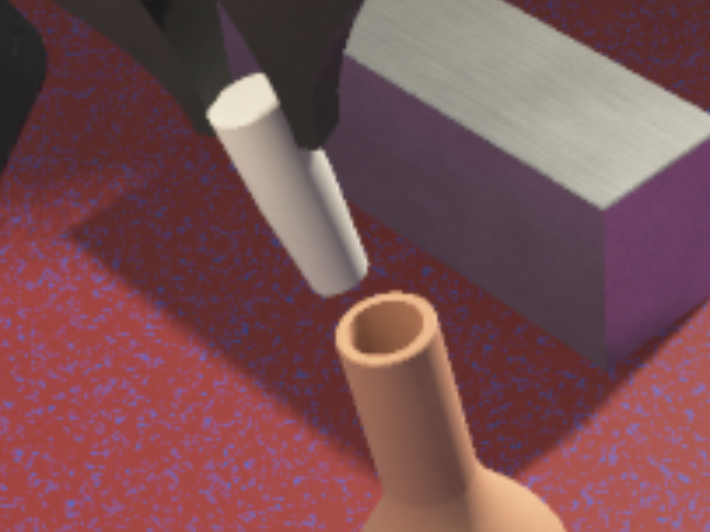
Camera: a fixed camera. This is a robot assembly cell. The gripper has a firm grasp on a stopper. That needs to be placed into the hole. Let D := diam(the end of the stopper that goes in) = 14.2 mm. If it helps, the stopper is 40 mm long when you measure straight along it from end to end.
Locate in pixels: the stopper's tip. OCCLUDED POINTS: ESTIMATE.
(340,274)
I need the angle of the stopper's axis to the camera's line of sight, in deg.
56
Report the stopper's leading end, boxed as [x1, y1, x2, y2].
[312, 254, 368, 295]
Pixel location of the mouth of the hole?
(385,327)
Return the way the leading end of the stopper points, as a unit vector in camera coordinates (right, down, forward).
[0.36, 0.69, 0.63]
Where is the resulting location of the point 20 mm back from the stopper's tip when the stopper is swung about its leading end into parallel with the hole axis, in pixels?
(313,190)
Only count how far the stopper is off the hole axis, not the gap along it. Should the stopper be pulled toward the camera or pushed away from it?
pushed
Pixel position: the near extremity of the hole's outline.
(393,353)
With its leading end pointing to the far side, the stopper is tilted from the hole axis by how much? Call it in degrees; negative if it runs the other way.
-6
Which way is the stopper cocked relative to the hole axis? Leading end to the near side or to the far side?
Near side
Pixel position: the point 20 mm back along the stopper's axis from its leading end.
(295,189)
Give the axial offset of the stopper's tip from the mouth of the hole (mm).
17.1
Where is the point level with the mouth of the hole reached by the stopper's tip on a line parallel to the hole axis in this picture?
(361,341)
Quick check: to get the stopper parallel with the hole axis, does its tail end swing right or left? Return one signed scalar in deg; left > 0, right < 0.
-8
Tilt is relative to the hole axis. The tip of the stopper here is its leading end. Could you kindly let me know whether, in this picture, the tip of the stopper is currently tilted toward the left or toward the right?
The tip is tilted toward the right.
